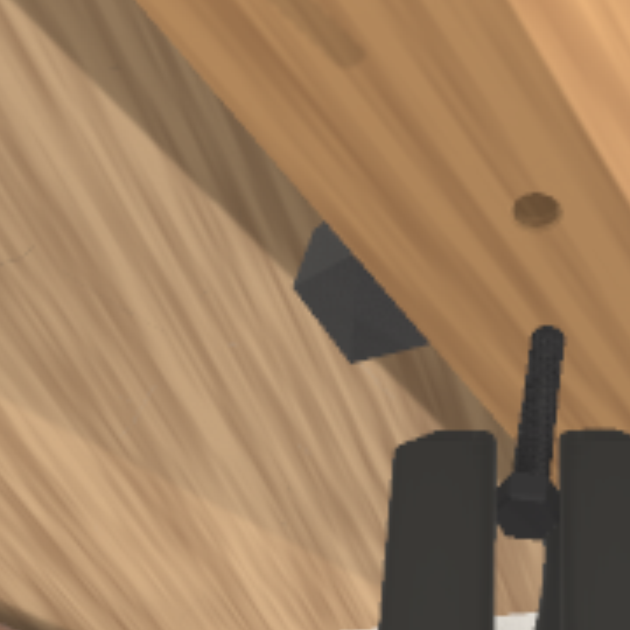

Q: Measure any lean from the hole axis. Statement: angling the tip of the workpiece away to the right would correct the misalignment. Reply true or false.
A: false
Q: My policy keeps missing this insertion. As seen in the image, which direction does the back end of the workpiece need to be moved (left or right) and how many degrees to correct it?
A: Right, 5 degrees
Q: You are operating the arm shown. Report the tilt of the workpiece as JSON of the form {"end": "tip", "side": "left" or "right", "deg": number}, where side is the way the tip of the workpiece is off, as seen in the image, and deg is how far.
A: {"end": "tip", "side": "right", "deg": 5}
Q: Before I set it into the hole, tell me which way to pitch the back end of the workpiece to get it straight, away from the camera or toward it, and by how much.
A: Away from the camera by 10°
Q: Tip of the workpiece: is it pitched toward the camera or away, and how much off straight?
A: Away, 10°
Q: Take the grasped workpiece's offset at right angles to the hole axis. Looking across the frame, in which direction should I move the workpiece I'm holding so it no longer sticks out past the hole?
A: To the left.
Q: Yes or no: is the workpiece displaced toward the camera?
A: No
